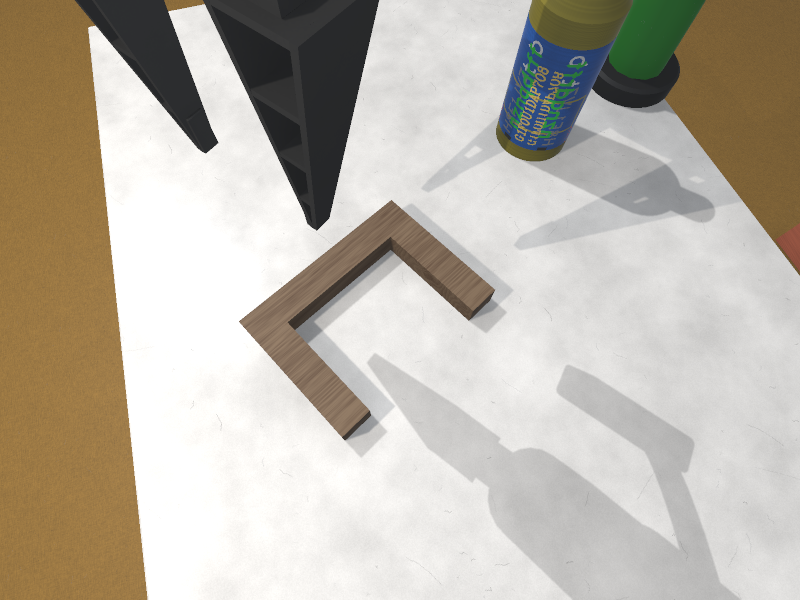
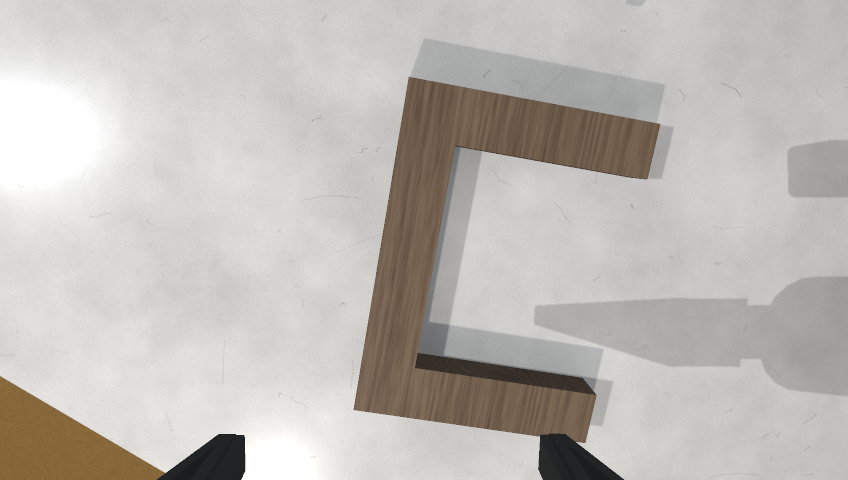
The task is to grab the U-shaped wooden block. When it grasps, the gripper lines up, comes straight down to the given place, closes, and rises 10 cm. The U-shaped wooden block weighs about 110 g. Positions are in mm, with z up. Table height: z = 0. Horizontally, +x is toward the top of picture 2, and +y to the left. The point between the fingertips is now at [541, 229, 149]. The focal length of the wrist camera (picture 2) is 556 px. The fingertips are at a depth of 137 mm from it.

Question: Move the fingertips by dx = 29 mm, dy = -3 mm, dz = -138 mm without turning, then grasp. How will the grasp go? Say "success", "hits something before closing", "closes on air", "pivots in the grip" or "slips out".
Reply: success

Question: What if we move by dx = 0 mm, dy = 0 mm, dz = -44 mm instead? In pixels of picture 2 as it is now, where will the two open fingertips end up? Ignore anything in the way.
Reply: [282, 379] and [505, 380]

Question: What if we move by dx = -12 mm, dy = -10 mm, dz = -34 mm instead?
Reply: [311, 427] and [542, 427]

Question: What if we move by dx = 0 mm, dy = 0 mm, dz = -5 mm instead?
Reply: [251, 440] and [533, 440]

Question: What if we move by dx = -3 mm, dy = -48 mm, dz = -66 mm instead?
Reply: [427, 359] and [621, 360]

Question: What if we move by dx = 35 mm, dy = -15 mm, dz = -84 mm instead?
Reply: [339, 248] and [525, 251]

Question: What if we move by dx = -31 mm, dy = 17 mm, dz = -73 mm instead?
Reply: [256, 424] and [444, 424]

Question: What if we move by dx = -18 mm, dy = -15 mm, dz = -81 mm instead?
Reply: [343, 382] and [524, 383]
